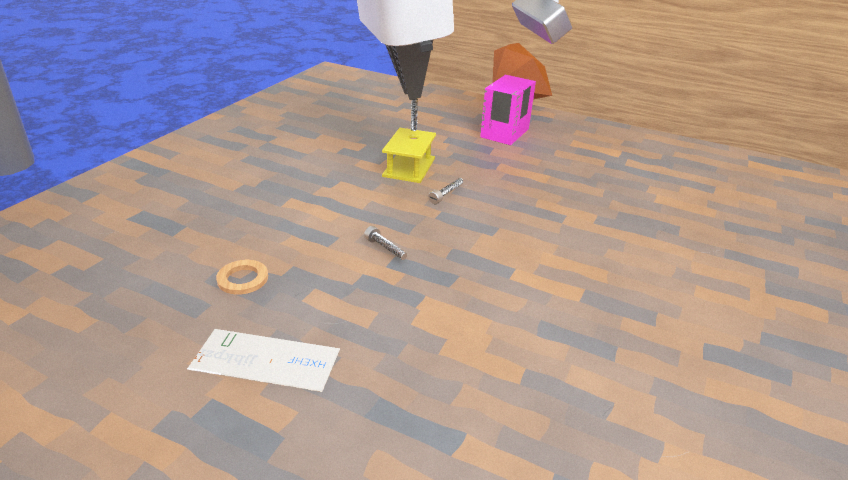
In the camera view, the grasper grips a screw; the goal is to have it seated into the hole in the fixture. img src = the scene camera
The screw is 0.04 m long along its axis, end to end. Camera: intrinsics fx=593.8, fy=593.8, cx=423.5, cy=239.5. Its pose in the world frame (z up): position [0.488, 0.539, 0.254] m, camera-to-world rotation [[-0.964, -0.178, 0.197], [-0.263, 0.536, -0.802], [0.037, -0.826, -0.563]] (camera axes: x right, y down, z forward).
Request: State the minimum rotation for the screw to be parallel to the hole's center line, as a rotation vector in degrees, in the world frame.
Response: [0, 0, 0]
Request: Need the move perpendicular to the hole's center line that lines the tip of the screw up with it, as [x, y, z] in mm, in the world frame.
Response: [0.0, -0.2, 0.0]
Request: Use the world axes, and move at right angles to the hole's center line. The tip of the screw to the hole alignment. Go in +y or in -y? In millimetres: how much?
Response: 0 mm
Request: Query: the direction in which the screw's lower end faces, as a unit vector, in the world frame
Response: [0.00, -0.01, -1.00]
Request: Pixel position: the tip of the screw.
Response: [413, 129]
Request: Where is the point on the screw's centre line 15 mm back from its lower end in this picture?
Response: [414, 114]
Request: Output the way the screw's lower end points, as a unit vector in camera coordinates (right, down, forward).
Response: [-0.03, 0.82, 0.57]
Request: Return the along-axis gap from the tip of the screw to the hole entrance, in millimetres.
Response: 7
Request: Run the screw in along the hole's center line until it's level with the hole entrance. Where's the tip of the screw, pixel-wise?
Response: [413, 137]
